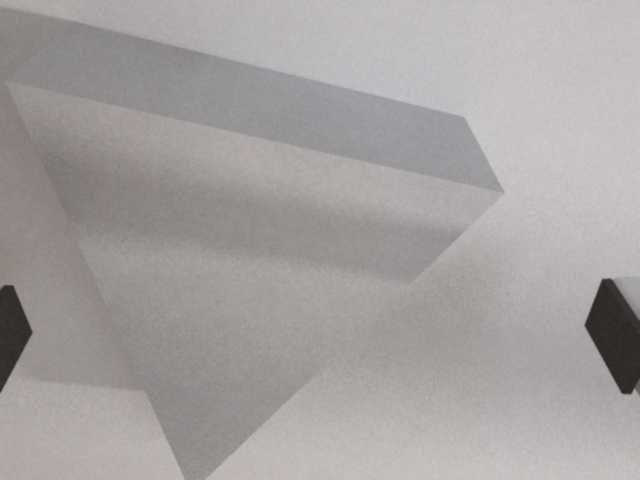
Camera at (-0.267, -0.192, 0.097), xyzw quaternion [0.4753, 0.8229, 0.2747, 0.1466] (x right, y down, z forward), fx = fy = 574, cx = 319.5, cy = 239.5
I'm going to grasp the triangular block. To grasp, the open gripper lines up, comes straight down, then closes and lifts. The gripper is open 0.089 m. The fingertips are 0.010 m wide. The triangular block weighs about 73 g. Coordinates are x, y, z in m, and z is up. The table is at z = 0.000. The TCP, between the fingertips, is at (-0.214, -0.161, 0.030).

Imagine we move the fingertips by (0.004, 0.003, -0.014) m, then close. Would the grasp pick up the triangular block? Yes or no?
Yes

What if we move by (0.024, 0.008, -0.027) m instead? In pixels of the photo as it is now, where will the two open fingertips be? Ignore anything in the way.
(84, 306) and (487, 302)
